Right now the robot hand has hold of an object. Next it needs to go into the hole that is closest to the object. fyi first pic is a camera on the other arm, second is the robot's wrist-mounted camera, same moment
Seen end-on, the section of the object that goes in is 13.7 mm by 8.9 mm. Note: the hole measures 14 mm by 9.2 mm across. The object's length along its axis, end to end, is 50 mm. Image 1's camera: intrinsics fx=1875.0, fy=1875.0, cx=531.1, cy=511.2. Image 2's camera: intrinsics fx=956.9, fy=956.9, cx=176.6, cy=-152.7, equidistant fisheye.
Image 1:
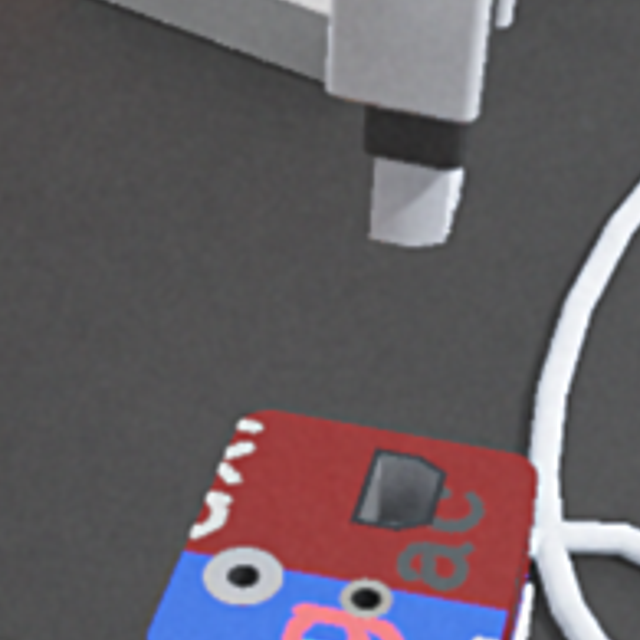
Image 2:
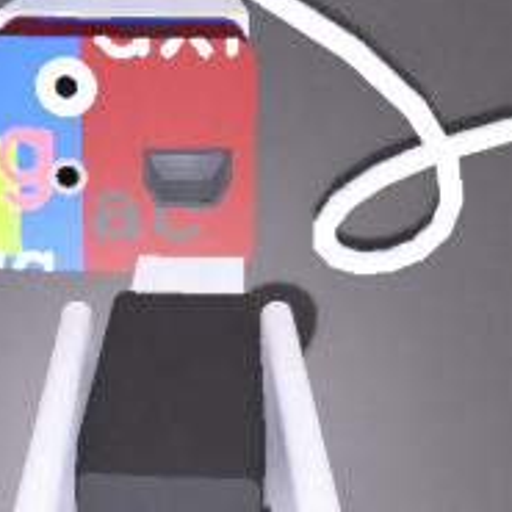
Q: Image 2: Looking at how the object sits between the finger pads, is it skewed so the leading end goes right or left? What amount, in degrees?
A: right, 3°

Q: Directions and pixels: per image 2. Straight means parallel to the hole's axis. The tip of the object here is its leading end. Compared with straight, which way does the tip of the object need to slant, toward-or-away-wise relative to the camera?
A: Away from the camera

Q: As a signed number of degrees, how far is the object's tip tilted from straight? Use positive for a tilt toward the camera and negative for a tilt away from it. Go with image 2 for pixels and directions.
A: +2°

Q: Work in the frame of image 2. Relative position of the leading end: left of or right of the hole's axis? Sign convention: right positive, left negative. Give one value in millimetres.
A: 0.0

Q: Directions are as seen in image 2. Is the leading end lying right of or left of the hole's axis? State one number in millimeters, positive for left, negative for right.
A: 0.0

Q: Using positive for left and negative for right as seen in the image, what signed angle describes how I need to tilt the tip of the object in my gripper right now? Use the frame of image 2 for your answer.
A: 3°

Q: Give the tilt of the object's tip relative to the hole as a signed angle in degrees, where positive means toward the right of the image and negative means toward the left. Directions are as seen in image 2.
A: +3°
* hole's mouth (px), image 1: (401, 491)
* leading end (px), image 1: (416, 213)
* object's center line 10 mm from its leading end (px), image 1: (423, 148)
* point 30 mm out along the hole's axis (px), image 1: (410, 327)
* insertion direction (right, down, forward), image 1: [-0.09, 0.72, 0.69]
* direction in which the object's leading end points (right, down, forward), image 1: [-0.12, 0.67, 0.73]
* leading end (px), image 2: (190, 285)
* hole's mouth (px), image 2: (187, 178)
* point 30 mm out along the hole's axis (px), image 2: (189, 237)
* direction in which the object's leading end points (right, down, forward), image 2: [0.05, -0.01, 1.00]
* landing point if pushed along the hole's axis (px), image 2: (187, 178)
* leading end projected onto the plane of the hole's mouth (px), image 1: (401, 491)
